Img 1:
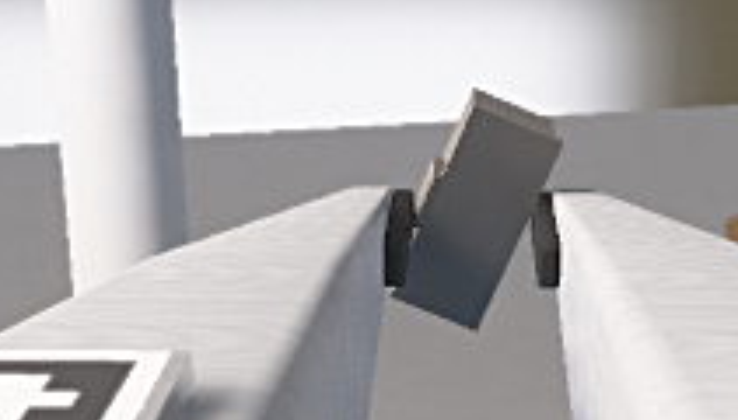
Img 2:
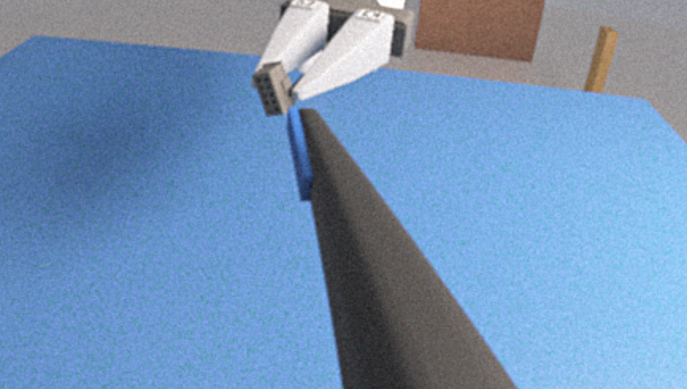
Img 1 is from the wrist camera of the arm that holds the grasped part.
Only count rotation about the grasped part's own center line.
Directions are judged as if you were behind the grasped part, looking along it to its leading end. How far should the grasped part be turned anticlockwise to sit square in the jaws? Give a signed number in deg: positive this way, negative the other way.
22.8

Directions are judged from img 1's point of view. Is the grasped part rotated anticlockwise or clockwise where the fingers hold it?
Clockwise

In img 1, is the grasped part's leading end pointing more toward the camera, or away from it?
Away
